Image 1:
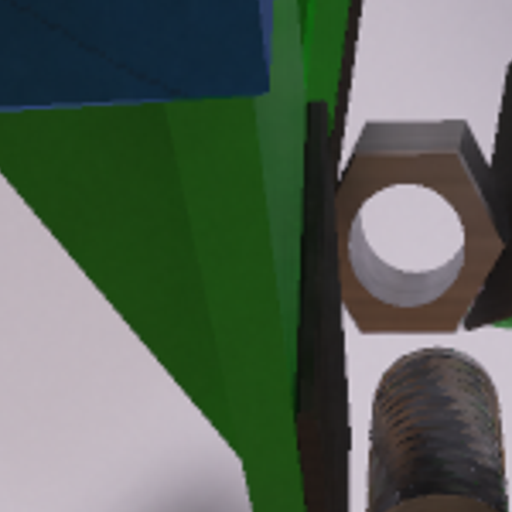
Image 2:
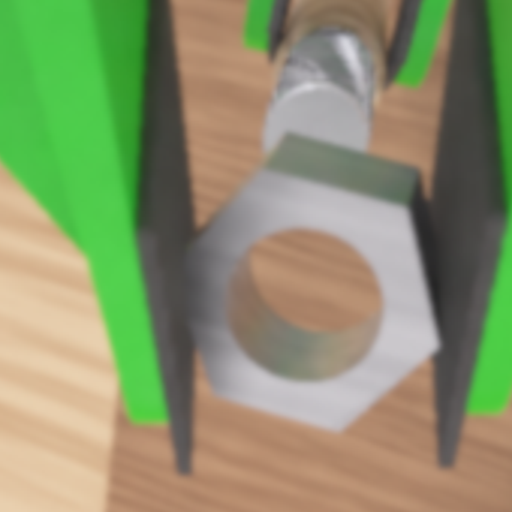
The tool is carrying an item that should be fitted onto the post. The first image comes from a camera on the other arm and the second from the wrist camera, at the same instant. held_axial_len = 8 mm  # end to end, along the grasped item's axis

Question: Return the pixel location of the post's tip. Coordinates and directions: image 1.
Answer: (434, 407)
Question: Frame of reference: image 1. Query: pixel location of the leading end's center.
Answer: (406, 247)
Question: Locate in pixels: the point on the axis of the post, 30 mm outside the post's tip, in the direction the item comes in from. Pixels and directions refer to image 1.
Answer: (431, 252)
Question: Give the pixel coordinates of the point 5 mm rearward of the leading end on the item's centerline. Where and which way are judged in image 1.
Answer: (412, 227)
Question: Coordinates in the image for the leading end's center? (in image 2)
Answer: (323, 261)
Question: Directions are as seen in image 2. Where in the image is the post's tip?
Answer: (315, 141)
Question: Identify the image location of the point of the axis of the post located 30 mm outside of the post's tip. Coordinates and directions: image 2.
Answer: (289, 266)
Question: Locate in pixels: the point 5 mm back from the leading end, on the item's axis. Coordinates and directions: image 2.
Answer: (312, 288)
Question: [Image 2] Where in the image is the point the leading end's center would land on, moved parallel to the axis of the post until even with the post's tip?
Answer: (341, 138)
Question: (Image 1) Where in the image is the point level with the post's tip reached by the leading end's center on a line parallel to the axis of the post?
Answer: (405, 398)
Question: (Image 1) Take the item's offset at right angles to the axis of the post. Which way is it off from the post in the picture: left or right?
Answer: Left
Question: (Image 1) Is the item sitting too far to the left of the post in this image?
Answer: Yes
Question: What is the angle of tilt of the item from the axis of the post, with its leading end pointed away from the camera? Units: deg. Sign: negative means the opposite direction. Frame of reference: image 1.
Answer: -1
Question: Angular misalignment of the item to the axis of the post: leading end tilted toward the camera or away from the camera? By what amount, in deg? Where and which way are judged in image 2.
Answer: Toward, 1 degree
